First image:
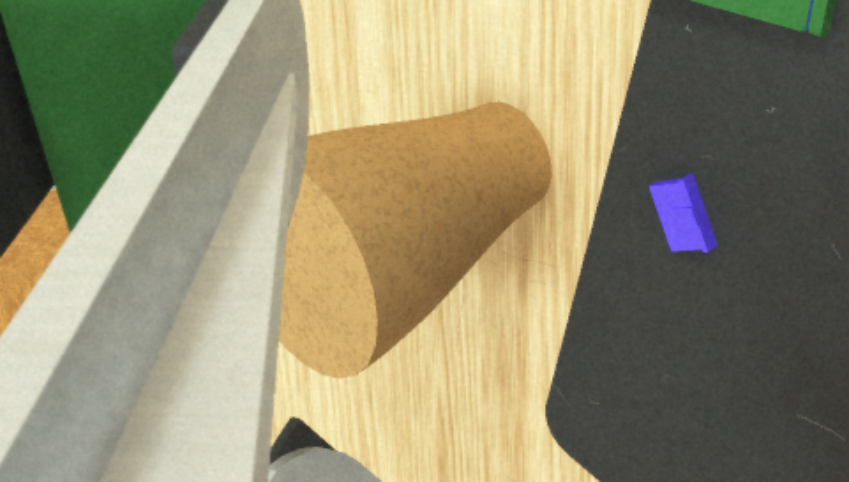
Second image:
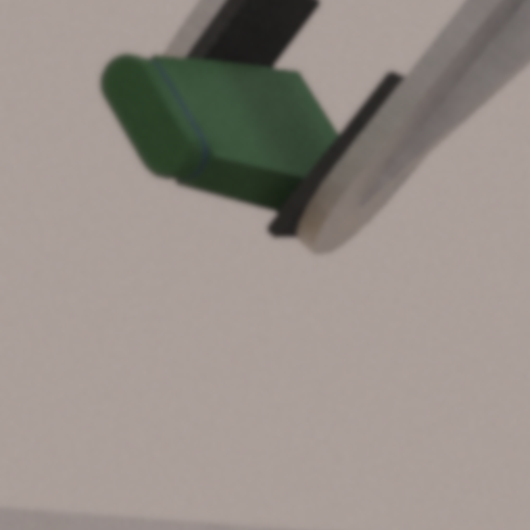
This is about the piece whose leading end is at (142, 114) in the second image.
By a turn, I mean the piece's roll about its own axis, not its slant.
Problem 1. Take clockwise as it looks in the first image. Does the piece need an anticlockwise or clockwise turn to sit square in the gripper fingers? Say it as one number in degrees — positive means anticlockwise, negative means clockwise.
-18
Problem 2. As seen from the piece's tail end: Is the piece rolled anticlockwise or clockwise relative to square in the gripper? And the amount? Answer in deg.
anticlockwise, 18°
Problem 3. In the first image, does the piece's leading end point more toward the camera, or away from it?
away
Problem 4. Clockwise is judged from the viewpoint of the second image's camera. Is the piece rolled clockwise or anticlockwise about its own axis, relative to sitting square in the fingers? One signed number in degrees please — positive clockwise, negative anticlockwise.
18
